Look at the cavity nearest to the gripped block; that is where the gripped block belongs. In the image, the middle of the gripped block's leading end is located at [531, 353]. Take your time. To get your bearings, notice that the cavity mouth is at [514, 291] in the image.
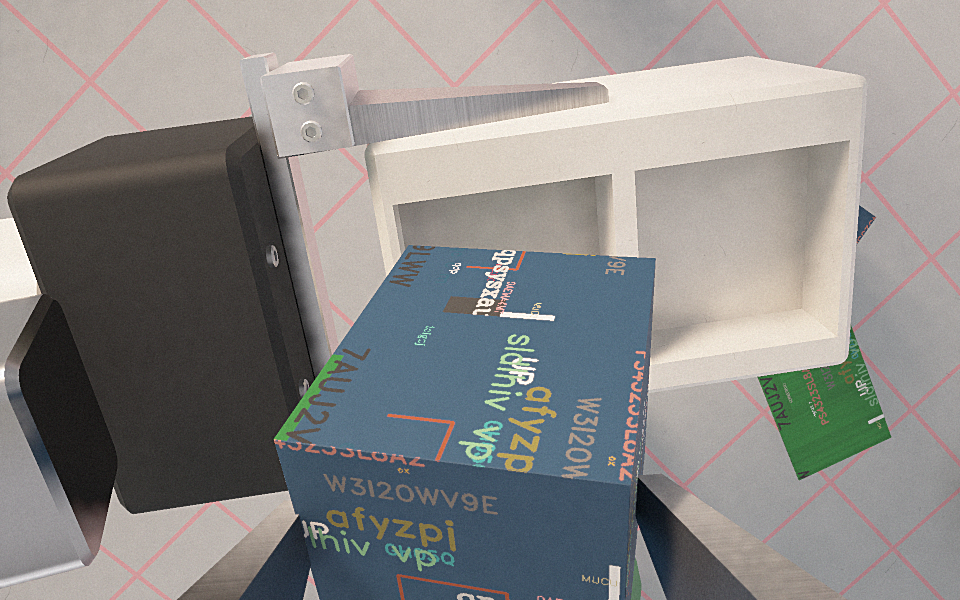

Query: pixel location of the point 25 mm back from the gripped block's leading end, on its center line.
[506, 432]

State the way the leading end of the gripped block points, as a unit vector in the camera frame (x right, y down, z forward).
[0.24, -0.52, 0.82]

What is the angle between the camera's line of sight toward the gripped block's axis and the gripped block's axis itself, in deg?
38

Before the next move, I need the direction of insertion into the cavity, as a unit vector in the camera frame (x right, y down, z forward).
[-0.08, -0.37, 0.92]

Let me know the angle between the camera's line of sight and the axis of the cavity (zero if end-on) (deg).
22

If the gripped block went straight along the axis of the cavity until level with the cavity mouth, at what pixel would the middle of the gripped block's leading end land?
[515, 303]

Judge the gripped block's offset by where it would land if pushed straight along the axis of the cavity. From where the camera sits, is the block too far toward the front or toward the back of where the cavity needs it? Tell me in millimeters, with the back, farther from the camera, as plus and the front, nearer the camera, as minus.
+3 mm

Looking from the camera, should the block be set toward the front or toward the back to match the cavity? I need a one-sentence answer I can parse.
It should be set toward the front.

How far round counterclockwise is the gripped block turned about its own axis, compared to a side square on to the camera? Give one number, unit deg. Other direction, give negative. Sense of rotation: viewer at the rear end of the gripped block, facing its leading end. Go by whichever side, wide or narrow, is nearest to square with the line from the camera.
16

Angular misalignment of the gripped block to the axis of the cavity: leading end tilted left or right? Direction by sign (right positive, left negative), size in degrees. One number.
21

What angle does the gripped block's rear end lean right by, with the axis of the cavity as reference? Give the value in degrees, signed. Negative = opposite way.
-21

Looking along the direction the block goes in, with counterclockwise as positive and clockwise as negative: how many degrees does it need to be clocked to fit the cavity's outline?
4°

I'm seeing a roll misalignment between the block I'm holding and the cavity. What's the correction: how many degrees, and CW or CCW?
4° CCW

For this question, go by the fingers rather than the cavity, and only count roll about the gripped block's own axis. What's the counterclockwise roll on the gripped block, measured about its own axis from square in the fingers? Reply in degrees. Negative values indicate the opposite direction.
2

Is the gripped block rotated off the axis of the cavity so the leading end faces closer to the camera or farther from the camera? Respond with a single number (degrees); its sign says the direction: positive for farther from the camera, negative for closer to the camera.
-4

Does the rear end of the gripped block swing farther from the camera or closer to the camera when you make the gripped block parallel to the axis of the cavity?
closer

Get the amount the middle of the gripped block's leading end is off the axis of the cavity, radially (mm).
3
